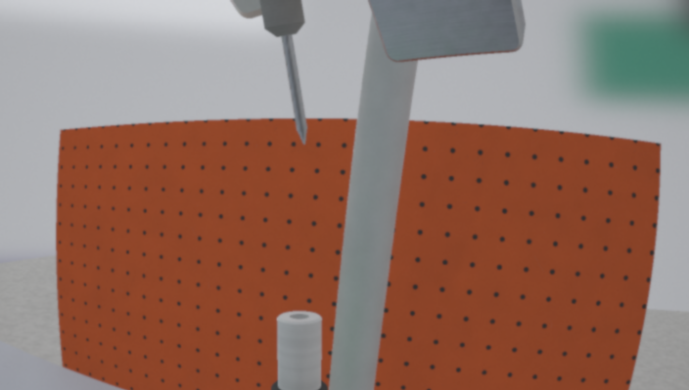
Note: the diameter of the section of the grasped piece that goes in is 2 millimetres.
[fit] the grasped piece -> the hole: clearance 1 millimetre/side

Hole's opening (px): x=299, y=316
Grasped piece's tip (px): x=304, y=144
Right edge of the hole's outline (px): x=309, y=316
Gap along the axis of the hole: 33.8 mm
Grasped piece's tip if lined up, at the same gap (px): x=299, y=146

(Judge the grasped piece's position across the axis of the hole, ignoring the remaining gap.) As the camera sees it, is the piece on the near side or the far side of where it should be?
the near side

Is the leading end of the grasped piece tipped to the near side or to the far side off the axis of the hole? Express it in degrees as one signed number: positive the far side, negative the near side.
18

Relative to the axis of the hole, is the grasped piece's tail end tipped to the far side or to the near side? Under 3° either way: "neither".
Near side

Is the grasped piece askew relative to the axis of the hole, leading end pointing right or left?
Right

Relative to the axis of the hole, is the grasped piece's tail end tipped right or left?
Left

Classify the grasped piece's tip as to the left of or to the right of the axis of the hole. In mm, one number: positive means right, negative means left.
0.9

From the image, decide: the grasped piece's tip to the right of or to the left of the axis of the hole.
Right
